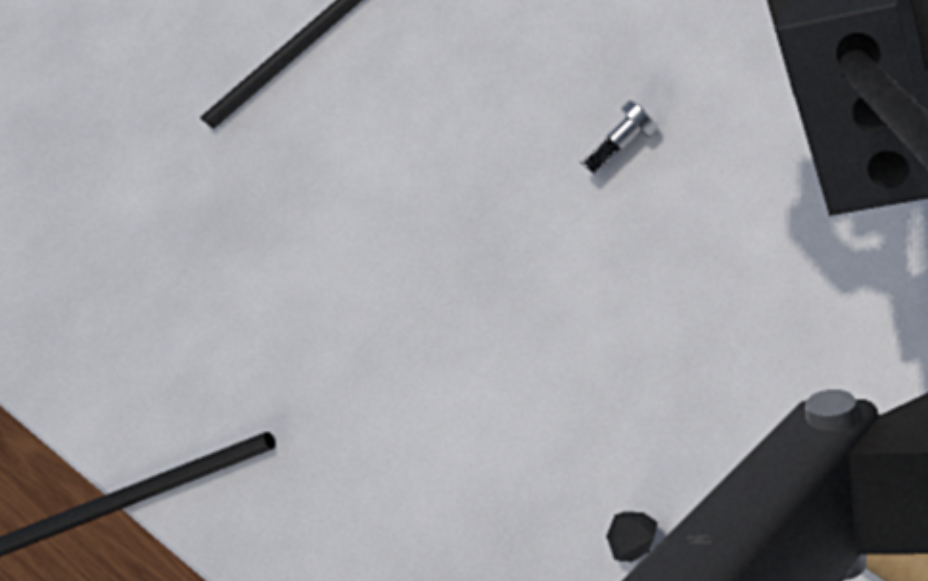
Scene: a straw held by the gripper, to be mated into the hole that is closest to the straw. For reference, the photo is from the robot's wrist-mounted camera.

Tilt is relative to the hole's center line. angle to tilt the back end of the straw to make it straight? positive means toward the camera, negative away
-11.5°
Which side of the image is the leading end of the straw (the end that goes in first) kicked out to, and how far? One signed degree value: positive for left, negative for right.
16.6°
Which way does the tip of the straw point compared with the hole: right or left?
Left
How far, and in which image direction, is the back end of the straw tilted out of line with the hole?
16.6° to the right
